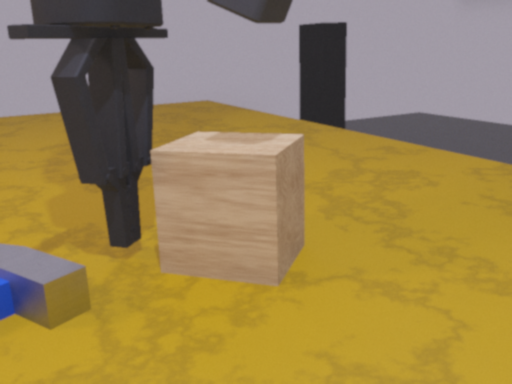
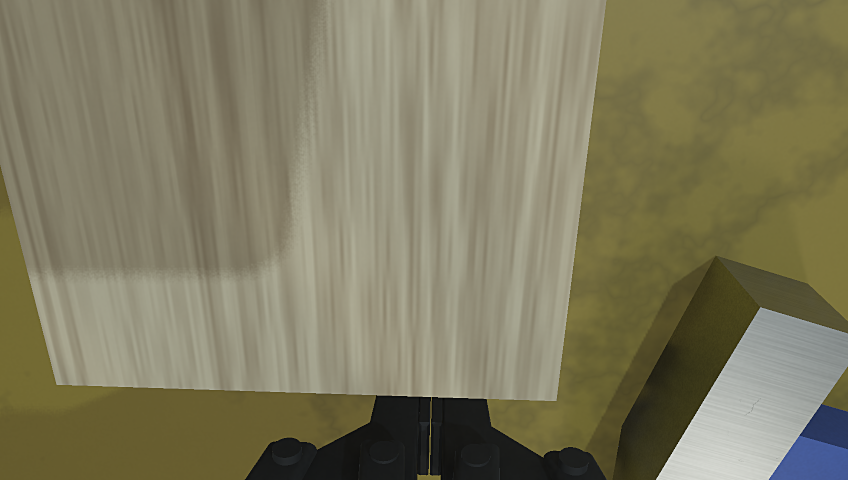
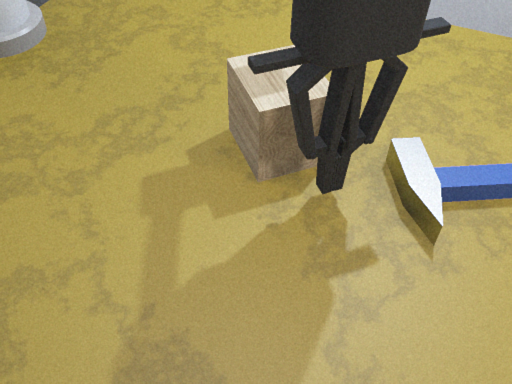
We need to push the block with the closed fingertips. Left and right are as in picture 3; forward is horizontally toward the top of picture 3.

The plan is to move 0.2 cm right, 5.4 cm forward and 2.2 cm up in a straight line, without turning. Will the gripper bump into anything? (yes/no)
yes
